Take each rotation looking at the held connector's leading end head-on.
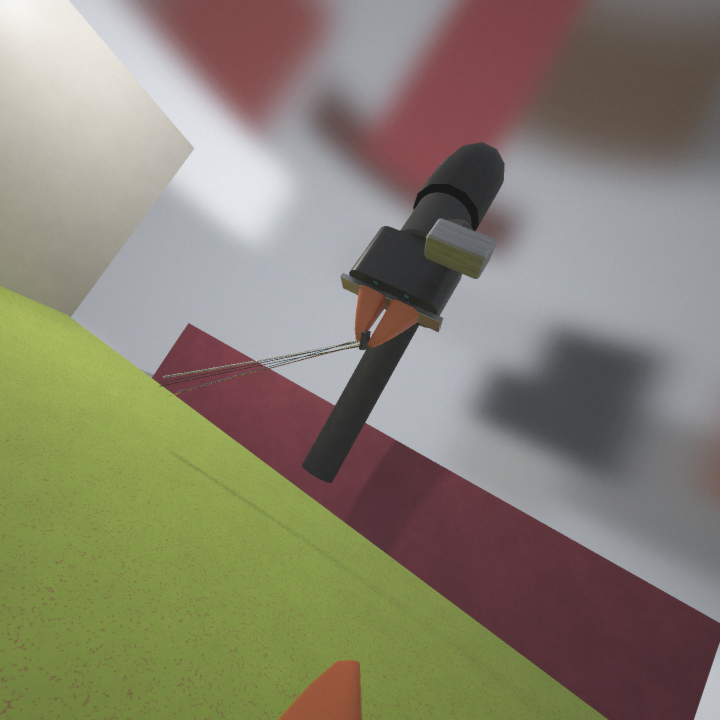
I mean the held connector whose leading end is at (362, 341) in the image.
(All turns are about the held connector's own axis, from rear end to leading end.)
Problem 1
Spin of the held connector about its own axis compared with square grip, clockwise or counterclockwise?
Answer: counterclockwise
